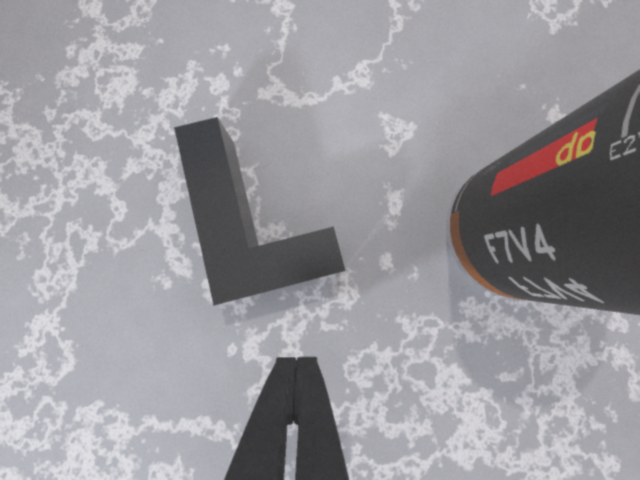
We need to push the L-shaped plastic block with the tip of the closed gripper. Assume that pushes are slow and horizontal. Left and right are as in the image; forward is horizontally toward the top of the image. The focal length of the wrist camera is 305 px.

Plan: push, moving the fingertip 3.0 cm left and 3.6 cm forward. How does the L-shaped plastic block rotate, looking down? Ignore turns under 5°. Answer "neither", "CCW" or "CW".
CW

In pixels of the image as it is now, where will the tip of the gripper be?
(233, 282)
